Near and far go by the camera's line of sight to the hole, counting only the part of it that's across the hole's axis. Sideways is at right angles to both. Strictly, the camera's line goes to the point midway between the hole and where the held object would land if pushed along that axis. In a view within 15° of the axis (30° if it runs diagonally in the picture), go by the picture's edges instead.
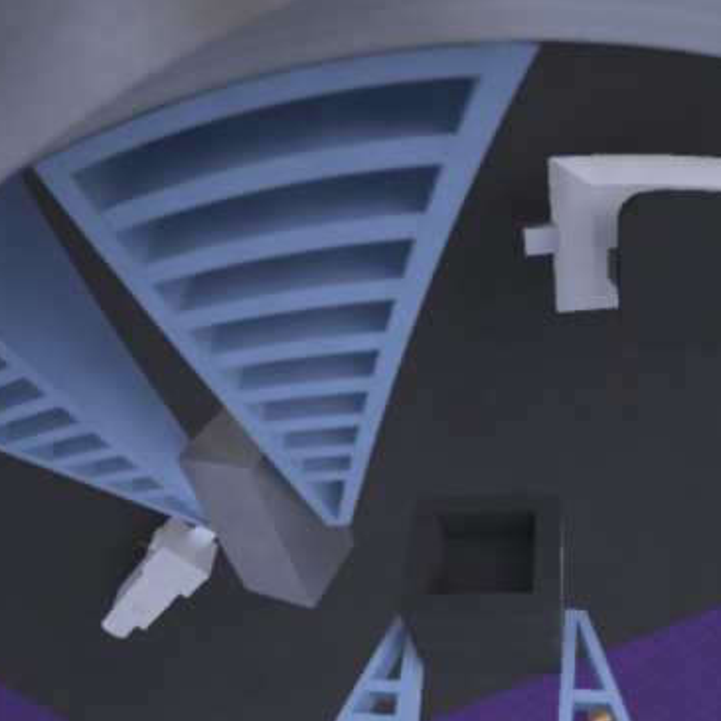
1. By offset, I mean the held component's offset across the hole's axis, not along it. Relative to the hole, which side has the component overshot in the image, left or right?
Left
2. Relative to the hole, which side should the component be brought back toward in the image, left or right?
Right
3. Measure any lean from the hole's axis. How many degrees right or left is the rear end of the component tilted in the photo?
4° right.
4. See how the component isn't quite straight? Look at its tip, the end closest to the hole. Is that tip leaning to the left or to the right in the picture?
Left
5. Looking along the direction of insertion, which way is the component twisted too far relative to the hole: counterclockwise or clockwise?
clockwise
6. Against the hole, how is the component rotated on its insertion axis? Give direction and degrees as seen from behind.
Clockwise 18°
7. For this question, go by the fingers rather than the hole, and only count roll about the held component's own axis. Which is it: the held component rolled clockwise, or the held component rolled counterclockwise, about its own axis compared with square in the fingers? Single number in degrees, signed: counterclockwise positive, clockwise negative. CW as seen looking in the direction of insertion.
-18
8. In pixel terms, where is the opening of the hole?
x=482, y=550
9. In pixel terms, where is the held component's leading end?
x=300, y=566
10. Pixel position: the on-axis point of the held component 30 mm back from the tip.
x=247, y=444
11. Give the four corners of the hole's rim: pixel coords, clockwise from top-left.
x=437, y=514, x=535, y=510, x=533, y=592, x=425, y=595
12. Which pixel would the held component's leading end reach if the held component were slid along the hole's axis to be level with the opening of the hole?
x=306, y=577
